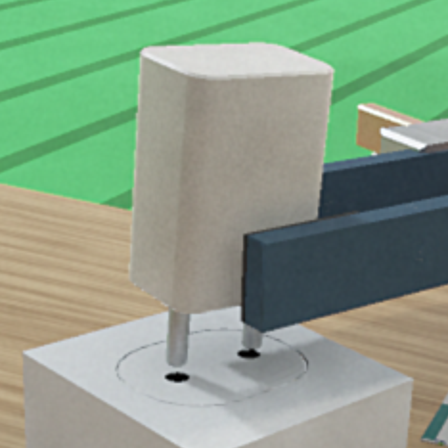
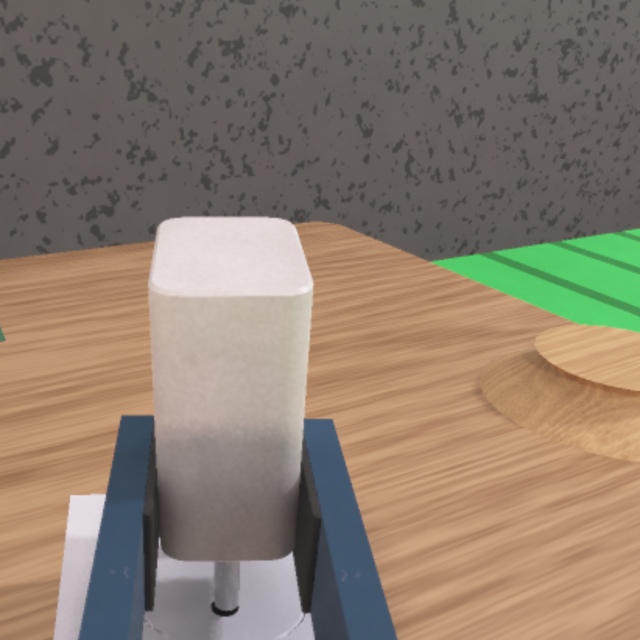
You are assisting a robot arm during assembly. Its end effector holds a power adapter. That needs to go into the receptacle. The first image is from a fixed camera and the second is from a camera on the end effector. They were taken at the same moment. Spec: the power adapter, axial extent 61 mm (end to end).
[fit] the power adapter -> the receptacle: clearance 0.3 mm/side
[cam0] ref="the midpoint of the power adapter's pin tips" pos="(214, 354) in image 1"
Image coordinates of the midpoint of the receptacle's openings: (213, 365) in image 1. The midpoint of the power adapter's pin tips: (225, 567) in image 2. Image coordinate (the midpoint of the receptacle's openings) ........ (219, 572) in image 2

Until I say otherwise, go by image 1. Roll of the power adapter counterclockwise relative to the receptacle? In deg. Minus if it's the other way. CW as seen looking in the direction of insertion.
-5
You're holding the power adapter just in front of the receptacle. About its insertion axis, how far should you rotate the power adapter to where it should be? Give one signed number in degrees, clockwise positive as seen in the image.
-5°
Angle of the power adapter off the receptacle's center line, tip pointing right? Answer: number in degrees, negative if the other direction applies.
-3
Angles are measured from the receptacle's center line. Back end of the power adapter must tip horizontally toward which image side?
Left
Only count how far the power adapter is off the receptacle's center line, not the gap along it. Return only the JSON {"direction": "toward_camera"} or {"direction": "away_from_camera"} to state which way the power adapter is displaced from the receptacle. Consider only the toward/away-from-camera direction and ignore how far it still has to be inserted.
{"direction": "away_from_camera"}
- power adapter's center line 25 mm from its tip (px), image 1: (224, 241)
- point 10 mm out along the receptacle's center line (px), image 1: (215, 321)
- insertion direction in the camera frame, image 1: [-0.10, 0.90, 0.43]
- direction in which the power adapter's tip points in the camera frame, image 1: [-0.14, 0.90, 0.42]
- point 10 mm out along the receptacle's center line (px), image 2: (221, 529)
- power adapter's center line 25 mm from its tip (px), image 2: (226, 456)
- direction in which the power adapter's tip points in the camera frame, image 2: [-0.01, 0.85, 0.53]
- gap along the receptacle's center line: 2 mm
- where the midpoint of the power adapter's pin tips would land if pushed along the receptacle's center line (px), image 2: (225, 575)
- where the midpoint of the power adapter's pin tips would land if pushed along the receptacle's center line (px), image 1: (214, 362)
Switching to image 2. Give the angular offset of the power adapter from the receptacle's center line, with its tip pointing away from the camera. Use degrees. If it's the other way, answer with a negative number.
+2
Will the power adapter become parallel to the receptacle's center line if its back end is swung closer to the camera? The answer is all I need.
no
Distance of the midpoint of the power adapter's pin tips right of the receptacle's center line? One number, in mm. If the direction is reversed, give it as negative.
+1
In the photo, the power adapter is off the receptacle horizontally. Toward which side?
The right side
